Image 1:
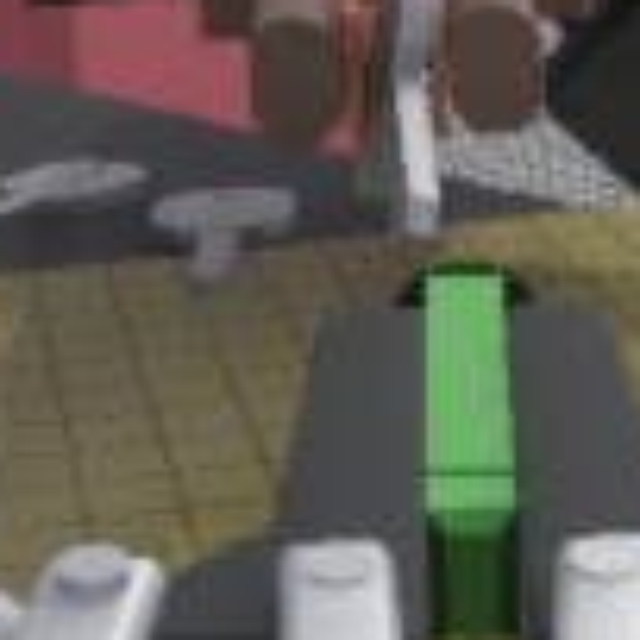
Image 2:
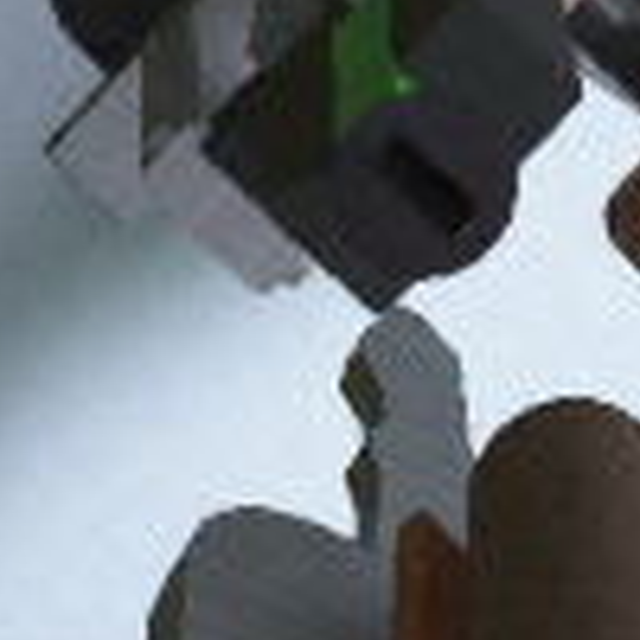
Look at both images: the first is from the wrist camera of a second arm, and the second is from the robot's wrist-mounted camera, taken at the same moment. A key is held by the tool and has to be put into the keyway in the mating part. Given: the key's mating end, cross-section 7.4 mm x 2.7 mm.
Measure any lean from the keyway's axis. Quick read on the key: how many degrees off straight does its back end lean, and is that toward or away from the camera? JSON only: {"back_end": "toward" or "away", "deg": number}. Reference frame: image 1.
{"back_end": "toward", "deg": 3.4}

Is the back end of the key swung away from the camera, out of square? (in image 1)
No

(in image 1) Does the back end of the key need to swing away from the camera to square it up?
Yes

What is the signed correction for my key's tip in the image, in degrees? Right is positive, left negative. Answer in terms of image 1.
-3.7°

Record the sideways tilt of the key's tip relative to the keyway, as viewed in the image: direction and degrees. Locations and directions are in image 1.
Right, 3.7°

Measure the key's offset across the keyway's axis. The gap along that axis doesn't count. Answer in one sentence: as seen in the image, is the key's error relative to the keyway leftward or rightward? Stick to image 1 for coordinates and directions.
Its error is leftward.

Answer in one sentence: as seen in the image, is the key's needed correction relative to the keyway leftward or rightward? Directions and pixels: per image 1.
Its needed correction is rightward.

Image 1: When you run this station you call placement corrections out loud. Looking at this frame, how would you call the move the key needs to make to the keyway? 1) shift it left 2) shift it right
2
